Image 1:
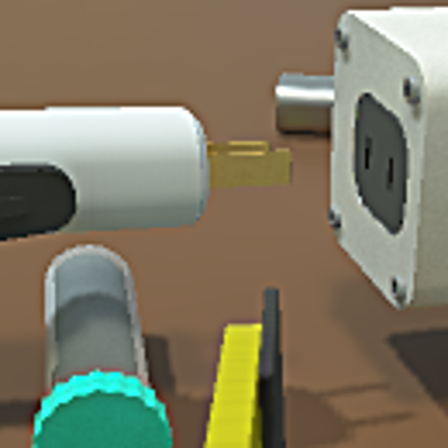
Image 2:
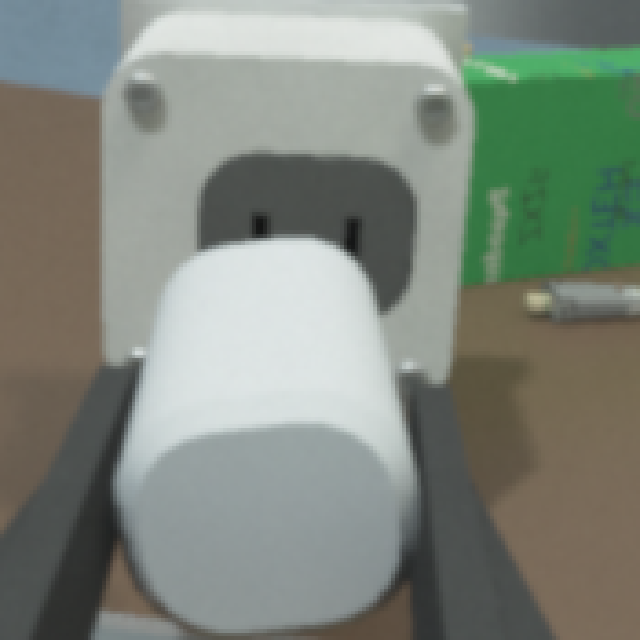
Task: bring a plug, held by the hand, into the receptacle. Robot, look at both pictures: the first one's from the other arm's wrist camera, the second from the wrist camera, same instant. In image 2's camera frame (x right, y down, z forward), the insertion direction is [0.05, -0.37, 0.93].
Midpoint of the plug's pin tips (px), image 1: (280,162)
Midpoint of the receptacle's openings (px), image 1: (378,163)
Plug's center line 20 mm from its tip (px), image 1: (181,166)
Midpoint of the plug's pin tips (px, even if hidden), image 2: (268,283)
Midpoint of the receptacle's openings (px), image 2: (306,239)
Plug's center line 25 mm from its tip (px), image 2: (268,352)
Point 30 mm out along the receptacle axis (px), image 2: (304,318)
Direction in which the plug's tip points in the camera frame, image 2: [0.02, -0.33, 0.94]
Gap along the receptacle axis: 19.2 mm
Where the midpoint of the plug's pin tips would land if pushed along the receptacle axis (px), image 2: (272,236)
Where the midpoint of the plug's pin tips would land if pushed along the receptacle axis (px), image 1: (370,155)
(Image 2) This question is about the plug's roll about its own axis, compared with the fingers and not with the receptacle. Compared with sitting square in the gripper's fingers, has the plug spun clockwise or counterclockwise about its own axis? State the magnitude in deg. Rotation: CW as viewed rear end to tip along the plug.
Counterclockwise, 10 degrees
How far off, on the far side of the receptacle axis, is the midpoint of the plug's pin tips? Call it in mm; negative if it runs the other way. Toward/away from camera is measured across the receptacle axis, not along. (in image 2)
-0.2
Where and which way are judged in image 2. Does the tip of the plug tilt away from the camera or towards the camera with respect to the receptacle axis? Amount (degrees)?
Away, 3 degrees
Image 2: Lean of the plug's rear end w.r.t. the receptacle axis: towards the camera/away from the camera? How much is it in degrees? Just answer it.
Towards, 3 degrees
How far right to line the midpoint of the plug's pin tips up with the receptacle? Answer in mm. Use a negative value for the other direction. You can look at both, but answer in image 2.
4.6
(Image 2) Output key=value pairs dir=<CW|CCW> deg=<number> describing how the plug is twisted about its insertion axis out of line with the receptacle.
dir=CCW deg=10
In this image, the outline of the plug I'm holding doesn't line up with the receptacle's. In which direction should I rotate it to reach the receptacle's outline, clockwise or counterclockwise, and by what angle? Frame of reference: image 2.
Clockwise, 10°.
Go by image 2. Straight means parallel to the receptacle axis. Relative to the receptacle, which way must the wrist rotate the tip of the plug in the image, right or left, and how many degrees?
Right, 2 degrees
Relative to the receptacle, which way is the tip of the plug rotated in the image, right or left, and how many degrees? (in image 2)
Left, 2 degrees
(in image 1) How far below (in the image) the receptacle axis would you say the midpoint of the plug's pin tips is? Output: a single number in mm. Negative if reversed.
-1.8
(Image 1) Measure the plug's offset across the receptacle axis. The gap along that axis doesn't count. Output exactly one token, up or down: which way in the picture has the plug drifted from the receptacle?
up
